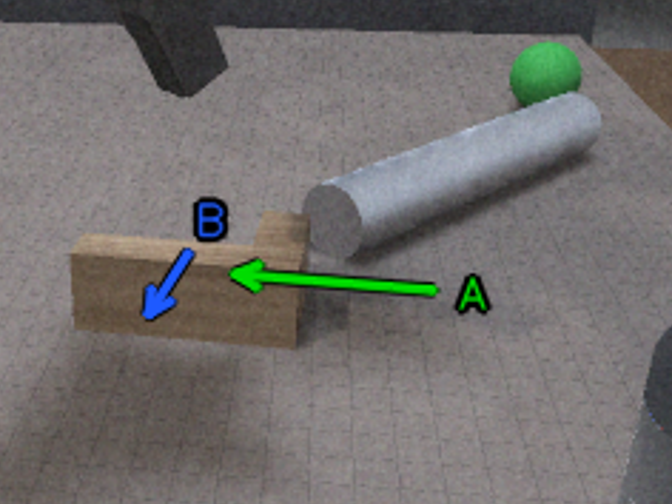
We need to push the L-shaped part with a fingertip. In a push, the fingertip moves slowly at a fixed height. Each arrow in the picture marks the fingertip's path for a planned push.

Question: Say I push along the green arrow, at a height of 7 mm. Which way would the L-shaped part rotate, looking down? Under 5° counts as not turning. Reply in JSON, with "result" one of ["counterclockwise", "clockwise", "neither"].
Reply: {"result": "counterclockwise"}
